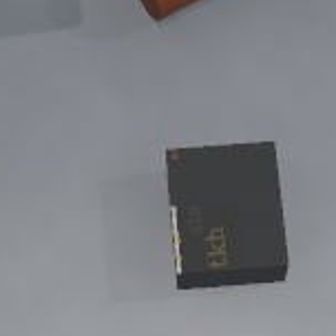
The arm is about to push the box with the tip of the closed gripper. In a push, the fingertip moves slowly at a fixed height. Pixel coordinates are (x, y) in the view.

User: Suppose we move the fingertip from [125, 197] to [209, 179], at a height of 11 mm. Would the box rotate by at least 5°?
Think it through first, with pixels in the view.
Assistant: In the view, it goes mostly right.
The center of mass is at [225, 215].
The push's line passes above the center of mass.
Pushing right, above the center of mass, turns it clockwise.
Answer: Yes
